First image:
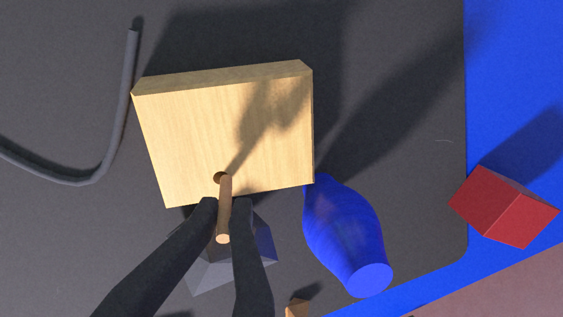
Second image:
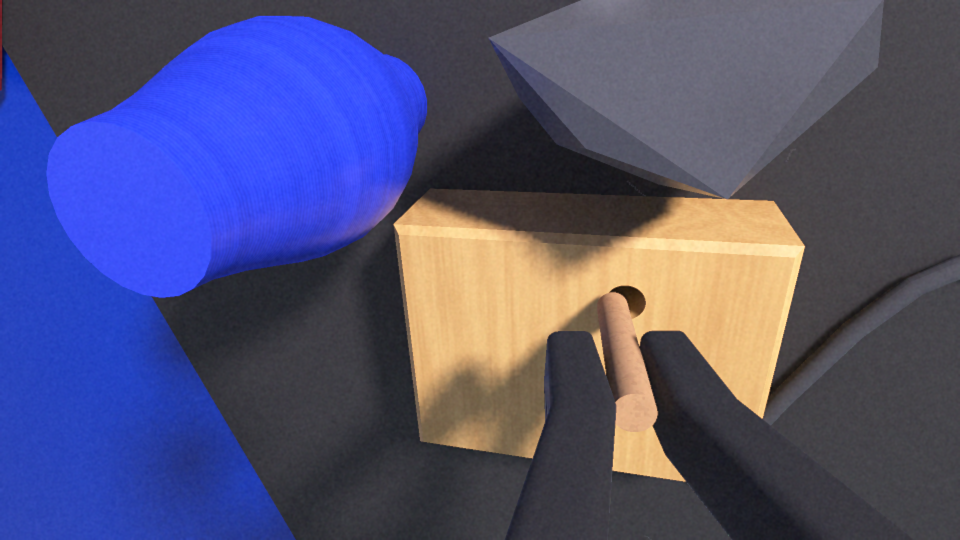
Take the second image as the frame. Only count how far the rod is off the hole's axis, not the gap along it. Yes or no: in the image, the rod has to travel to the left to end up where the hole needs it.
No
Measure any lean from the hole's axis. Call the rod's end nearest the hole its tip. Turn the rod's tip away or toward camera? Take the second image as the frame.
toward
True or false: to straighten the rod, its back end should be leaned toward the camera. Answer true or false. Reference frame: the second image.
false
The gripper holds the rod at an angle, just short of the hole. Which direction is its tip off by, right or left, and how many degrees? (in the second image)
Left, 6 degrees
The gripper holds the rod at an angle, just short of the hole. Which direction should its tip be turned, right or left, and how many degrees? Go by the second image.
Right, 6 degrees
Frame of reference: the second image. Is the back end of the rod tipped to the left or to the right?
right
